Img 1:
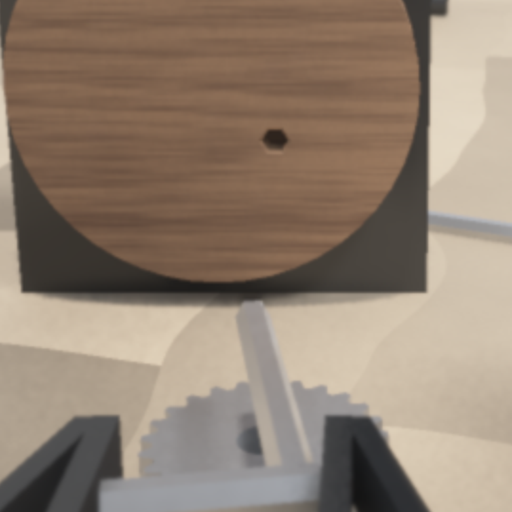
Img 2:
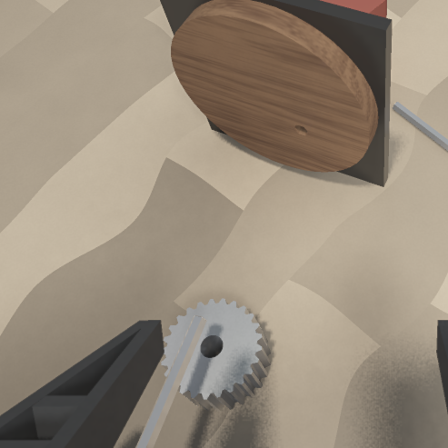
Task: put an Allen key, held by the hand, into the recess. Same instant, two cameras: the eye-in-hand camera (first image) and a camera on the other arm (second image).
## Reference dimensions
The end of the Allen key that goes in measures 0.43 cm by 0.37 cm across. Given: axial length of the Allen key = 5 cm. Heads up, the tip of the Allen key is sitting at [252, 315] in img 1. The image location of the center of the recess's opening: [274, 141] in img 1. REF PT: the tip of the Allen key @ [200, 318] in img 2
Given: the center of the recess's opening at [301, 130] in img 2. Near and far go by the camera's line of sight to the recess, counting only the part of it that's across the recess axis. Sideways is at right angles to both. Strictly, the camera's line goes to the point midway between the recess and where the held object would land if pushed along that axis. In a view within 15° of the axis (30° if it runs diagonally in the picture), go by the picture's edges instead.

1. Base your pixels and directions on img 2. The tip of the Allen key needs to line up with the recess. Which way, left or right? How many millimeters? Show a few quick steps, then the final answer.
Tip at [200, 318], recess at [301, 130]
Gap along the axis ≈ 72.6 mm
Pushed straight in, it lands at [307, 132]
Its miss has a component of 6.3 px right
Scale that way ≈ 2.86 px/mm
Offset = 6.3 / 2.86 = 2.2 mm
Final answer: 2.2 mm left
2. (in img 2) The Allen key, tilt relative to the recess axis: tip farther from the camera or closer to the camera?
farther
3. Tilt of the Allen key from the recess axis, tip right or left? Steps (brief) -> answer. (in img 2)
Tip at [200, 318]
30 mm back along its center line: [154, 423]
If it were straight, that would be at [141, 420]
The difference has a component of 12.9 px right
At about 3.86 px/mm, that's 12.9 / 3.86 = 3.3 mm
Its back end leans asin(3.3 / 30) = 6° that way, so its tip points left
Final answer: left
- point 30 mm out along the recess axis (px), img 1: [261, 197]
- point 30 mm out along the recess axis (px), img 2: [261, 198]
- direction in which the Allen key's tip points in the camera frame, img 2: [0.21, -0.76, 0.62]
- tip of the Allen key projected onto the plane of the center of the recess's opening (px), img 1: [287, 141]
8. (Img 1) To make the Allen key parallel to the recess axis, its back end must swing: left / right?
left
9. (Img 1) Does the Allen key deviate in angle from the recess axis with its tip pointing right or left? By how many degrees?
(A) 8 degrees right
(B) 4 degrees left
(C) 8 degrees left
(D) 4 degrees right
C
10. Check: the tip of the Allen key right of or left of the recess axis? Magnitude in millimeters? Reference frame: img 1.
2.3 mm right
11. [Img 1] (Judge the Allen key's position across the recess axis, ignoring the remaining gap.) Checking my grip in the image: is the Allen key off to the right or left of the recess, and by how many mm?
Right, 2.3 mm
